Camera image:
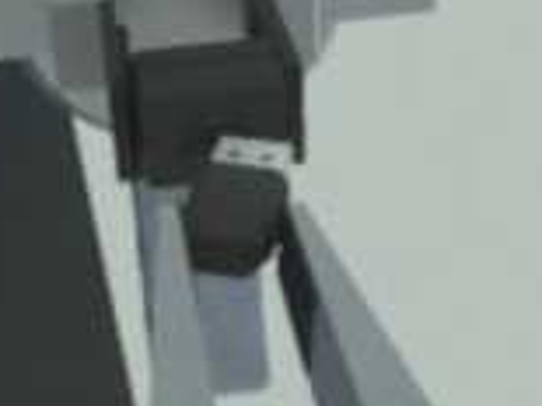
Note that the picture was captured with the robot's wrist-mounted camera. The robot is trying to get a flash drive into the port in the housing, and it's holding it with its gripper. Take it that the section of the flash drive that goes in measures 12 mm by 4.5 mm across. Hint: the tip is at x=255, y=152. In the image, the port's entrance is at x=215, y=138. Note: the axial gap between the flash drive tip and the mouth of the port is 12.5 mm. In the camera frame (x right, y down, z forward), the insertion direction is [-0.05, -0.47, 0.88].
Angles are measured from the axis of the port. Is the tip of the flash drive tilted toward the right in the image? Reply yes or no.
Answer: yes

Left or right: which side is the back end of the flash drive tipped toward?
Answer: Left

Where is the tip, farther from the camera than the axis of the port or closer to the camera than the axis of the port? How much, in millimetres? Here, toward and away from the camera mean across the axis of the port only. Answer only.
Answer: closer, 2.2 mm

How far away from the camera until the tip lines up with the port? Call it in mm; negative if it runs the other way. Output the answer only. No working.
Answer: 2.2

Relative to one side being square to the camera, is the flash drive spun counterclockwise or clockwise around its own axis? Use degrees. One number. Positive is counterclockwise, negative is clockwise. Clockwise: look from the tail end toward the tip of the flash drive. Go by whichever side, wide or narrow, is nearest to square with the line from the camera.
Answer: 14

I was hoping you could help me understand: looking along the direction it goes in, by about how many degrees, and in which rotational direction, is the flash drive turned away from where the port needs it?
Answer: 5° clockwise

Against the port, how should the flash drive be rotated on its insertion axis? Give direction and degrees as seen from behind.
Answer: Anticlockwise 5°

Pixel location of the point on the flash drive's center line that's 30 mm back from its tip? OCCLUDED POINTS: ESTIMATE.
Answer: x=222, y=246

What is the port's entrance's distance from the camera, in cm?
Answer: 22.6 cm

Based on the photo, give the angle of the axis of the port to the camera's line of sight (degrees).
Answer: 28 degrees

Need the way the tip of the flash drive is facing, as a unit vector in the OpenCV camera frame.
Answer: [0.26, -0.47, 0.84]

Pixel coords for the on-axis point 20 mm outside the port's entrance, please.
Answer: x=230, y=195

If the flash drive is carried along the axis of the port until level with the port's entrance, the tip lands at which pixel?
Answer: x=245, y=118

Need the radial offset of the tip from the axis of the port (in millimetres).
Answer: 6.4 mm
